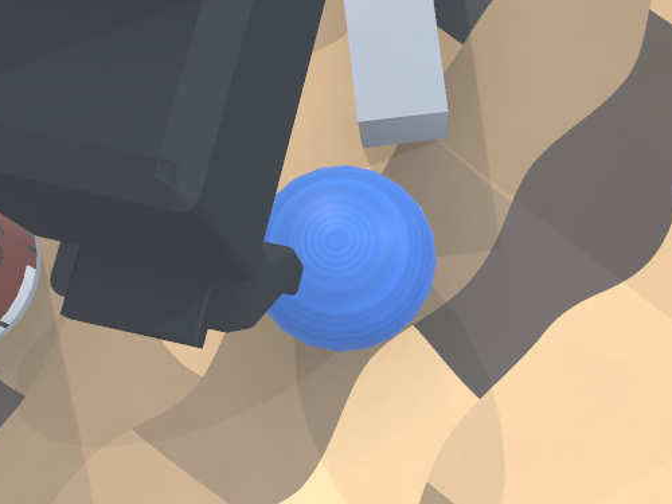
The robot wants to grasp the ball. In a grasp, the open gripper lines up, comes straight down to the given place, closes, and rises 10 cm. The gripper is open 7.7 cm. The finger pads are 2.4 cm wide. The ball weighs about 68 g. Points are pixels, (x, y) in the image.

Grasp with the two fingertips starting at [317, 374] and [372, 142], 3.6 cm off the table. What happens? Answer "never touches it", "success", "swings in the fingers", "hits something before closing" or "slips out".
success
